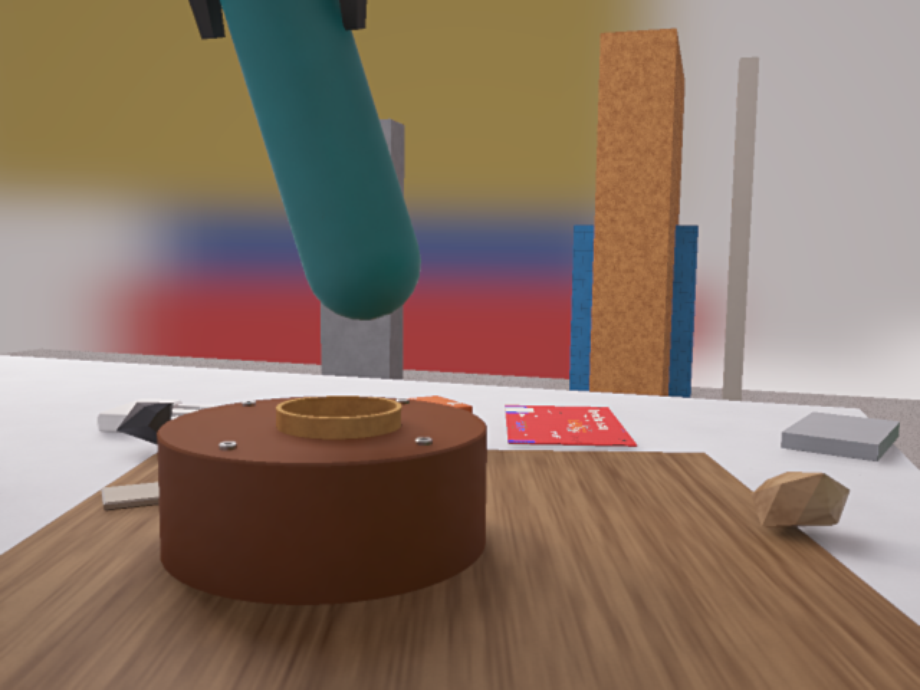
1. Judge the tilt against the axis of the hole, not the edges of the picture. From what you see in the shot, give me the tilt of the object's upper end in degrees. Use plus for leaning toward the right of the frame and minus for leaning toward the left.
-17°
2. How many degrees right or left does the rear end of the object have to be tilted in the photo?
17° right.
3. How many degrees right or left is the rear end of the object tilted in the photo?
17° left.
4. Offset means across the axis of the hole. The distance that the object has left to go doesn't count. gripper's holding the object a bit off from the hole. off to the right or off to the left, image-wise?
to the right
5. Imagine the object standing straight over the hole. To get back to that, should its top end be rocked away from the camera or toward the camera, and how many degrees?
Toward the camera, 8 degrees.
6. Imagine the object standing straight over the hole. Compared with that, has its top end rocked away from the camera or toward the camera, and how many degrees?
Away from the camera, 8 degrees.
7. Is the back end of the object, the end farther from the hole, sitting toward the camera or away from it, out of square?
Away from it
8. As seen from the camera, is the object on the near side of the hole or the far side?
near
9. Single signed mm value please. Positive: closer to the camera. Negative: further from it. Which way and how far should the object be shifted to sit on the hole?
-5.2
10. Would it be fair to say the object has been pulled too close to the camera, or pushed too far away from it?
pulled
